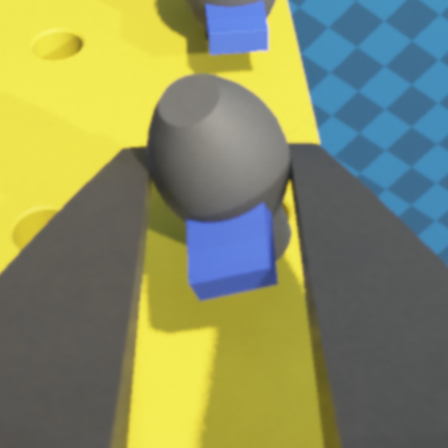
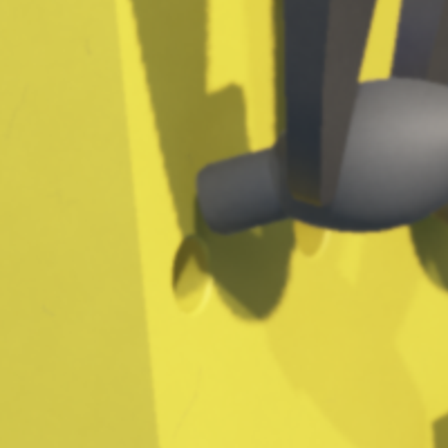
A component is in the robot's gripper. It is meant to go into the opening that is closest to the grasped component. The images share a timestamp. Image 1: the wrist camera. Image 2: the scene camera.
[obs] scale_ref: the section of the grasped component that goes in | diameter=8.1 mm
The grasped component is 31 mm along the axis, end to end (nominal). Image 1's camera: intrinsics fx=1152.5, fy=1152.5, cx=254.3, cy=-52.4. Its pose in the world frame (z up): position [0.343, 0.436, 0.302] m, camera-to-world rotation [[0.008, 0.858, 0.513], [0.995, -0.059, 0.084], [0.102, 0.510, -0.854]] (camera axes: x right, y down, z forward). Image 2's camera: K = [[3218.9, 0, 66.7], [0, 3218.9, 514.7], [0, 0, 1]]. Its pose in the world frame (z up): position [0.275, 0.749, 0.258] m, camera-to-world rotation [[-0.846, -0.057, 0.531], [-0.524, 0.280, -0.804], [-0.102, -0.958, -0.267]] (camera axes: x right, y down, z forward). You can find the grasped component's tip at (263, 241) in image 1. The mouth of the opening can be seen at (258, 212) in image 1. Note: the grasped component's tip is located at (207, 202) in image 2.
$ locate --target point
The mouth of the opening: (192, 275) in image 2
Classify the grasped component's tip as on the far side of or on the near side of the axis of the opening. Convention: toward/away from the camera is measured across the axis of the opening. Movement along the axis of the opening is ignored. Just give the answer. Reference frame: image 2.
Near side

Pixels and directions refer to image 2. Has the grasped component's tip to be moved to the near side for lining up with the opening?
No

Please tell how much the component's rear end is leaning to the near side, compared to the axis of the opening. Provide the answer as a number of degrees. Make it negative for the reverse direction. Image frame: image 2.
-14
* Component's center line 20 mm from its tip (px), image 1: (218, 154)
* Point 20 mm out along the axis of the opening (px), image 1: (257, 95)
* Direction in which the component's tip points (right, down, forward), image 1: [0.27, 0.68, 0.68]
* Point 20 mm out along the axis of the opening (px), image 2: (353, 278)
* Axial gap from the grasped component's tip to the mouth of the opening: 2.7 mm
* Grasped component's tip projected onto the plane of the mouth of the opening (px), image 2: (186, 202)
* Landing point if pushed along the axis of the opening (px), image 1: (263, 256)
